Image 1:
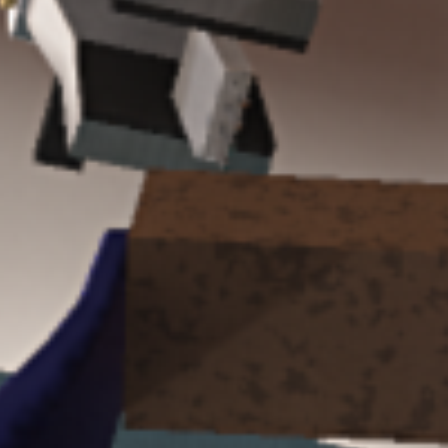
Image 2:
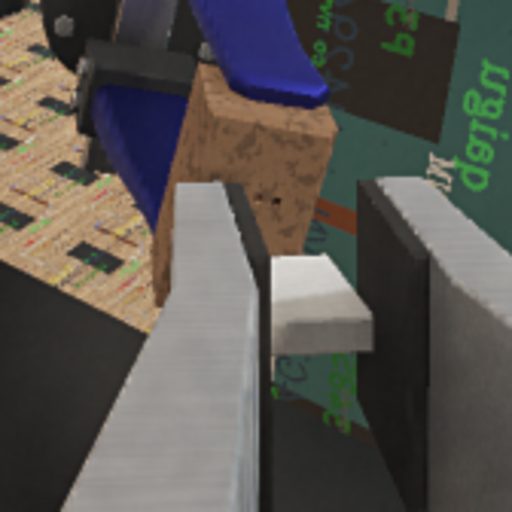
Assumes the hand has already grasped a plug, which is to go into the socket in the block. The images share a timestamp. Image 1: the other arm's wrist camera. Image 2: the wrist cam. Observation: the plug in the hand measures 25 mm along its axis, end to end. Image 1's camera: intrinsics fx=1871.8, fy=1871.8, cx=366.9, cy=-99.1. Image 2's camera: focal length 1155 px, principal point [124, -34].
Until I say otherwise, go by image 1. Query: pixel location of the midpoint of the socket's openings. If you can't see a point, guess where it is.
[269, 256]

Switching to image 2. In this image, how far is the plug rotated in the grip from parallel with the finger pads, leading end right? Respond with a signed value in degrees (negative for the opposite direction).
-3

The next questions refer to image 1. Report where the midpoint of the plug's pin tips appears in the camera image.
[234, 136]

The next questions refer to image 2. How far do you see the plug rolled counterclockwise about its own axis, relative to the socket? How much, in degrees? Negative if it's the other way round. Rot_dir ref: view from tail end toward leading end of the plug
13

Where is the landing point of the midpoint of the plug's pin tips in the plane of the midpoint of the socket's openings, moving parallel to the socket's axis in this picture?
[242, 161]

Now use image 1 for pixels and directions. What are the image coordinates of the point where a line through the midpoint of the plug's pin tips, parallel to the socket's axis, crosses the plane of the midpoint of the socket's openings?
[218, 231]

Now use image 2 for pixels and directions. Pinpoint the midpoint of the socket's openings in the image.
[249, 196]

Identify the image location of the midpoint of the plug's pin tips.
[267, 255]

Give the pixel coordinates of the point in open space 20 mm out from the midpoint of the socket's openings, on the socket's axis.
[270, 275]

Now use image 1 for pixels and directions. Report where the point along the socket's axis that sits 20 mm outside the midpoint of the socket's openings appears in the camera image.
[278, 173]

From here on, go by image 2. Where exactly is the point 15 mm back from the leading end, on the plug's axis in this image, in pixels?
[294, 299]

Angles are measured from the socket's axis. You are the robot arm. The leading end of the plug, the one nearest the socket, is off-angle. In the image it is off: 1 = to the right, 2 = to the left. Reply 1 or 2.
2

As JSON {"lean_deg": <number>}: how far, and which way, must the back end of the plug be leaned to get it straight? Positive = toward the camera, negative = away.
{"lean_deg": -13}

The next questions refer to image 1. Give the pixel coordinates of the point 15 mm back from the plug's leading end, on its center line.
[212, 86]

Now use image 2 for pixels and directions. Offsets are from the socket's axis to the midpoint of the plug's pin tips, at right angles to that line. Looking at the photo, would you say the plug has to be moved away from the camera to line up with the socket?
Yes
